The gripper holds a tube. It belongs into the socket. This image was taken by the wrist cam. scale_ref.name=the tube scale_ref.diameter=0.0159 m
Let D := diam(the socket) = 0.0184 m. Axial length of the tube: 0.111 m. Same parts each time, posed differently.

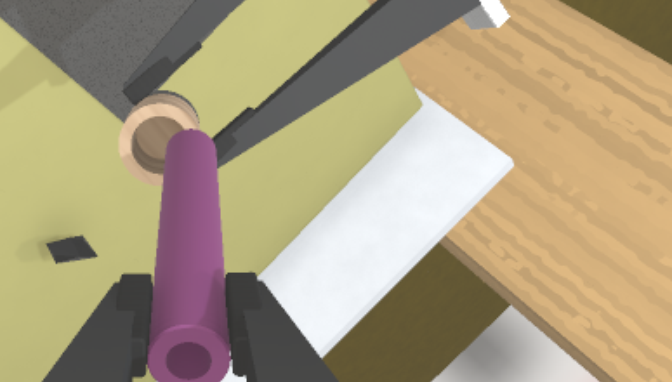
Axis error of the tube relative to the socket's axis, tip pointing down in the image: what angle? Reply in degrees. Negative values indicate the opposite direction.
-10
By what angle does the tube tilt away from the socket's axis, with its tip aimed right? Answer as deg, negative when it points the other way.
1
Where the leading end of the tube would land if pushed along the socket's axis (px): [190, 152]

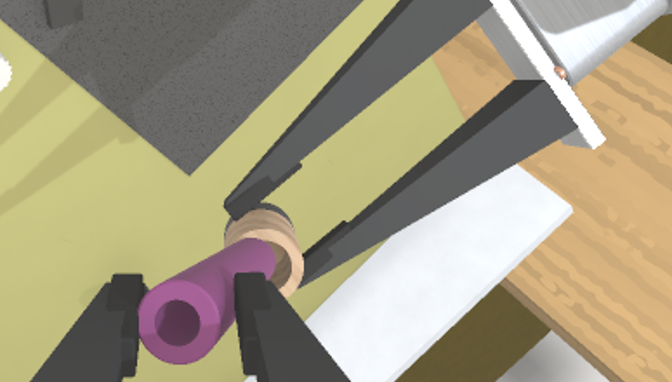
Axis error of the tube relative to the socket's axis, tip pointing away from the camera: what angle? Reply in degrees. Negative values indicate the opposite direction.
13
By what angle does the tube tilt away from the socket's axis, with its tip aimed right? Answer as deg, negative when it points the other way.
7
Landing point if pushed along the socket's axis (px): [251, 259]
